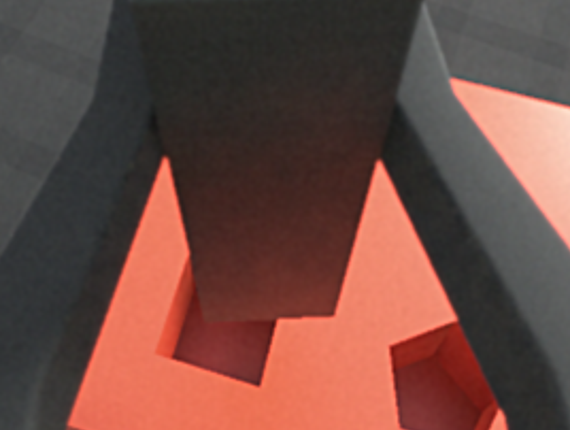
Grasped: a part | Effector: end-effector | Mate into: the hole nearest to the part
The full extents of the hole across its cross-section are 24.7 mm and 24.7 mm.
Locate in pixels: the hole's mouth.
(223, 315)
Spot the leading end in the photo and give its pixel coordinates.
(266, 255)
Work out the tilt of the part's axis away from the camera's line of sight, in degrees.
16°
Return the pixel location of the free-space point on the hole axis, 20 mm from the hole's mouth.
(222, 286)
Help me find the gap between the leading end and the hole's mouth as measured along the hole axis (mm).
38.6 mm
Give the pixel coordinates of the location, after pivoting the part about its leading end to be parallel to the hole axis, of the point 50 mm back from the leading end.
(275, 133)
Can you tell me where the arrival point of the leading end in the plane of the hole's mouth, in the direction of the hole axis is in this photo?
(261, 317)
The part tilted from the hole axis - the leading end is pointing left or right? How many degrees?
right, 1°
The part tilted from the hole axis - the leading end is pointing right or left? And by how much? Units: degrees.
right, 1°
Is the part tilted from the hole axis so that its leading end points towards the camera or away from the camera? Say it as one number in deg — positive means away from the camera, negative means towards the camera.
4
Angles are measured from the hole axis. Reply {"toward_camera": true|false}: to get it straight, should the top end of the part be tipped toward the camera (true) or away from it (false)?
{"toward_camera": false}
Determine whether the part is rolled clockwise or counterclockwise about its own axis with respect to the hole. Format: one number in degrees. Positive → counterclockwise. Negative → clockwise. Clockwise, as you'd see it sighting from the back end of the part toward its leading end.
18
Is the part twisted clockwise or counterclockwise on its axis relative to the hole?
counterclockwise
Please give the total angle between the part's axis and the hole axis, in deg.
4°
